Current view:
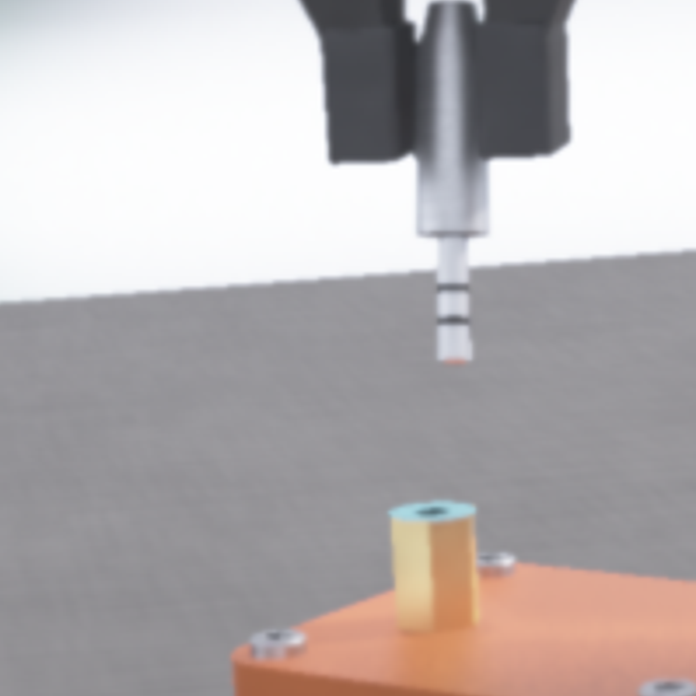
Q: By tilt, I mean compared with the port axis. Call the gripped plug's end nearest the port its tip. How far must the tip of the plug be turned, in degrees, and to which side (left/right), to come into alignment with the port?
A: 3 degrees, right
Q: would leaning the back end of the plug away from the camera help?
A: no
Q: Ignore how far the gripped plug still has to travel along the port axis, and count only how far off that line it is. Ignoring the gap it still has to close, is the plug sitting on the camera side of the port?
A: Yes
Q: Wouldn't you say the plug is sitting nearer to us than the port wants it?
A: Yes
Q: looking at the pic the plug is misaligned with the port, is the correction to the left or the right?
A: to the left
